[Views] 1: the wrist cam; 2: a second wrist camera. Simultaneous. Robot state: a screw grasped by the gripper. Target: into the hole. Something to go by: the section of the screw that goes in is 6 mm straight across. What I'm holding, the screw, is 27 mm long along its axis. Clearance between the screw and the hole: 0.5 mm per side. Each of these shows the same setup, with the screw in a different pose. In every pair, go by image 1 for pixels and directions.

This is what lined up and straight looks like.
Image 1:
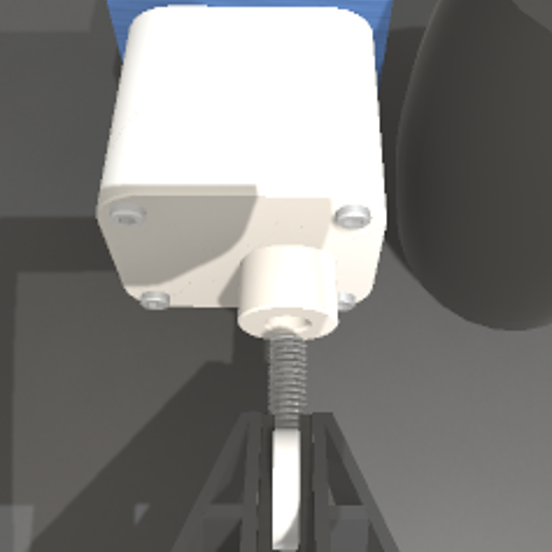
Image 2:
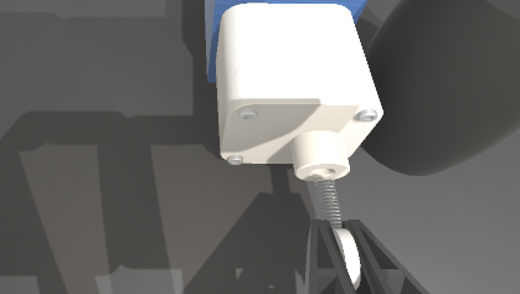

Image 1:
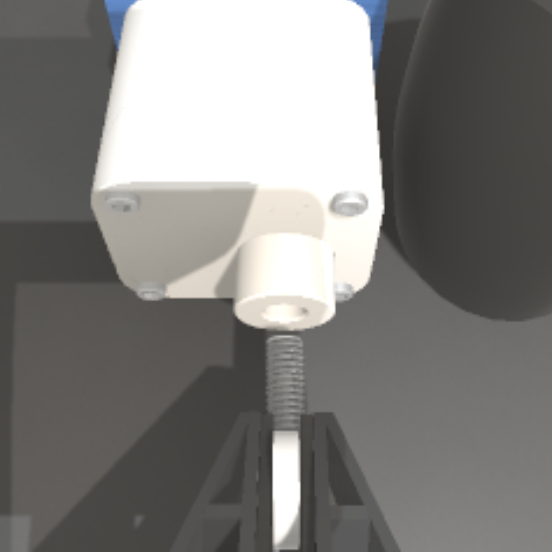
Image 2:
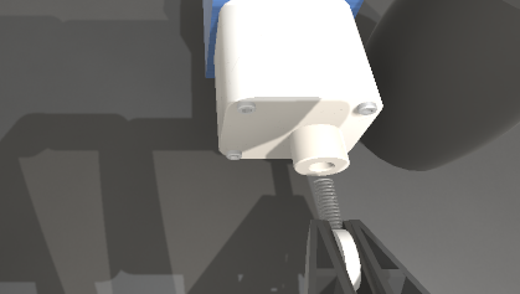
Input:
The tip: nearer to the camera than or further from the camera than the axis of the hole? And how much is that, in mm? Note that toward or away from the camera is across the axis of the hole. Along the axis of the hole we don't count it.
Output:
further, 1.9 mm
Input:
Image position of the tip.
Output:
(284, 340)

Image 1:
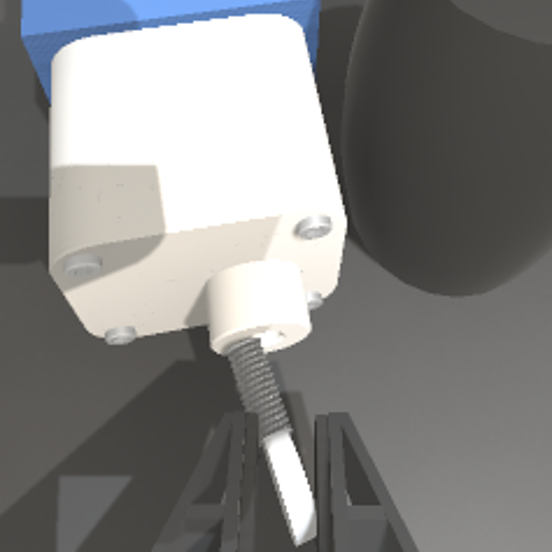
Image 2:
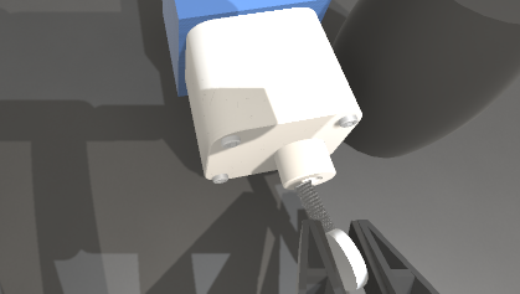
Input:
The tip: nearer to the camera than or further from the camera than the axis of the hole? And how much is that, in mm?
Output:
nearer, 1.9 mm
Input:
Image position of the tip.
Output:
(243, 344)
